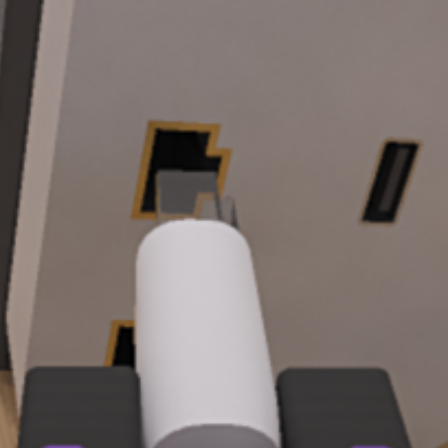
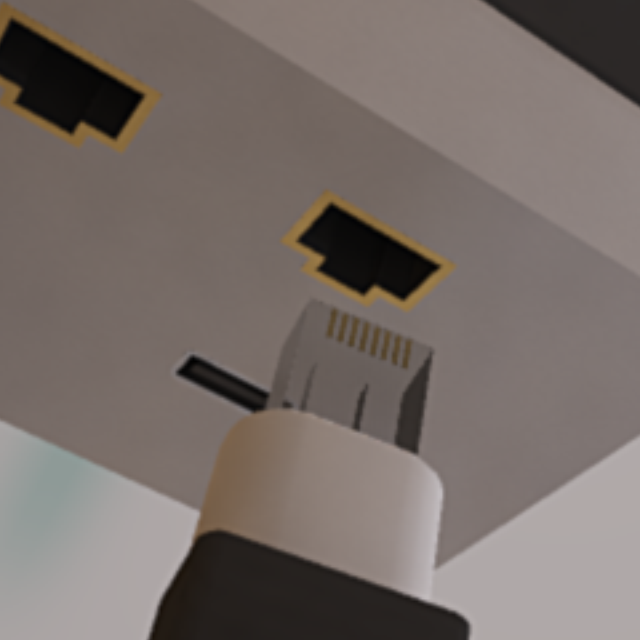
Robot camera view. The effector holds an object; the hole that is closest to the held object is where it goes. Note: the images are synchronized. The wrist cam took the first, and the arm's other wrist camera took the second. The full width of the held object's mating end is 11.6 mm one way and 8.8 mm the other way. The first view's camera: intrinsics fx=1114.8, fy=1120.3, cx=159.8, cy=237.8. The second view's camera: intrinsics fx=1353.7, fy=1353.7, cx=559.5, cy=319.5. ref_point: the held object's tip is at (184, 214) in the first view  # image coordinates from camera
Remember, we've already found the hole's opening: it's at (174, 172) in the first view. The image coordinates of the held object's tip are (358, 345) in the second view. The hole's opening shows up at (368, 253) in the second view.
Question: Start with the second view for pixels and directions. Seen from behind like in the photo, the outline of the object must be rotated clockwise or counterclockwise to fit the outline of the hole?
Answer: clockwise
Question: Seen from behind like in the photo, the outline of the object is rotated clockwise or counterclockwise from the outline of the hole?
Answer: counterclockwise
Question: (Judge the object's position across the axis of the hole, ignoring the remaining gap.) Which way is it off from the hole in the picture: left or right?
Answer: Right
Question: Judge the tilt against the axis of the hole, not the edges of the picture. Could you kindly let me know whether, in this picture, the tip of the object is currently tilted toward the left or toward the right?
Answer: The tip is tilted toward the left.
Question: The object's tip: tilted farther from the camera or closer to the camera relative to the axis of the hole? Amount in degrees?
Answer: 9 degrees farther
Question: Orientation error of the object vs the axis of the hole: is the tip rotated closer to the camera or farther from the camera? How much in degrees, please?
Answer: 9 degrees farther
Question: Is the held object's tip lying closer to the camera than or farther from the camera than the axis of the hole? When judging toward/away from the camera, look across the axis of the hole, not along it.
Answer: closer
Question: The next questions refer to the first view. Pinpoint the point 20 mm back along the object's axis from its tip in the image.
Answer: (194, 318)
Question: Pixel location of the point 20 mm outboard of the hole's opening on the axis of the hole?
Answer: (211, 264)
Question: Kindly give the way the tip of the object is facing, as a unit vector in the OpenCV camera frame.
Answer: [-0.03, -0.54, 0.84]
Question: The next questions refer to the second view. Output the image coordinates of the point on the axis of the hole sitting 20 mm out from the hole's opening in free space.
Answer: (315, 424)
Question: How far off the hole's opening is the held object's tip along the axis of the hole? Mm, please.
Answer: 12 mm
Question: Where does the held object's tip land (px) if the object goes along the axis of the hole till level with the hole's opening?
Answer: (386, 251)
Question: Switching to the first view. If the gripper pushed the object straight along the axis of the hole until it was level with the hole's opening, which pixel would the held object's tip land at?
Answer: (164, 164)
